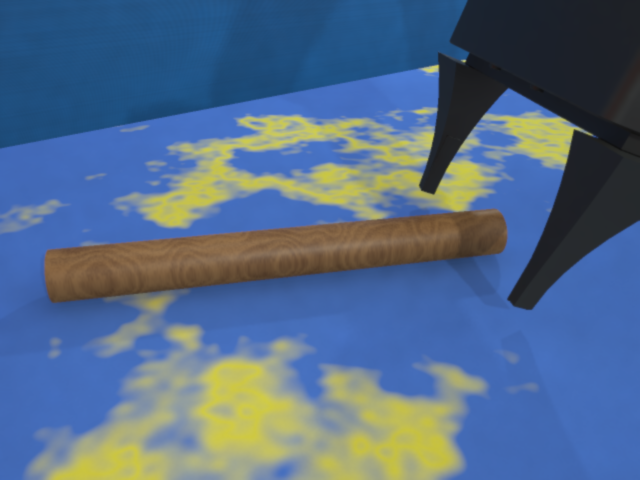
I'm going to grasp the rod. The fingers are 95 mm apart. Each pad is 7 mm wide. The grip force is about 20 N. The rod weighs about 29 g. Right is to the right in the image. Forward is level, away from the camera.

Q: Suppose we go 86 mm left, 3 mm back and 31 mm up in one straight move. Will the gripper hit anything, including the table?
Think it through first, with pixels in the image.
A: Path of the gripper's tip: (464, 238) to (255, 167)
Height above the table: 6 mm to 37 mm
Nothing is in the way.
Answer: No
